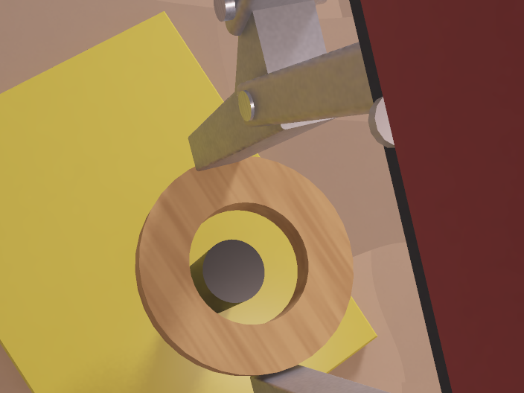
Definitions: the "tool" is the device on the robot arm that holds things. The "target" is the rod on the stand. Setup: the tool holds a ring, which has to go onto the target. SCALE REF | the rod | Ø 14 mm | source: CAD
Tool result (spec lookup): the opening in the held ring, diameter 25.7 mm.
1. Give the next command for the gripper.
It's lined up and straight, so push it straight on.

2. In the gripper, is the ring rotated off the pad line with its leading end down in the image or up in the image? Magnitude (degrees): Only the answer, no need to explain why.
Down, 10°
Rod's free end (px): [234, 270]
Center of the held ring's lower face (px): [241, 268]
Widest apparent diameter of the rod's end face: 64 px
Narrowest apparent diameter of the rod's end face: 61 px
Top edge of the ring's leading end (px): [240, 165]
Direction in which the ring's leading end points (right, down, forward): [-0.22, 0.17, 0.96]
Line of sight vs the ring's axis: 19°
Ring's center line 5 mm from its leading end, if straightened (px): [248, 263]
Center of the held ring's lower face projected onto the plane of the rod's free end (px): [238, 269]
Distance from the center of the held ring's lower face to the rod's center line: 1.2 mm
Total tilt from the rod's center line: 0°
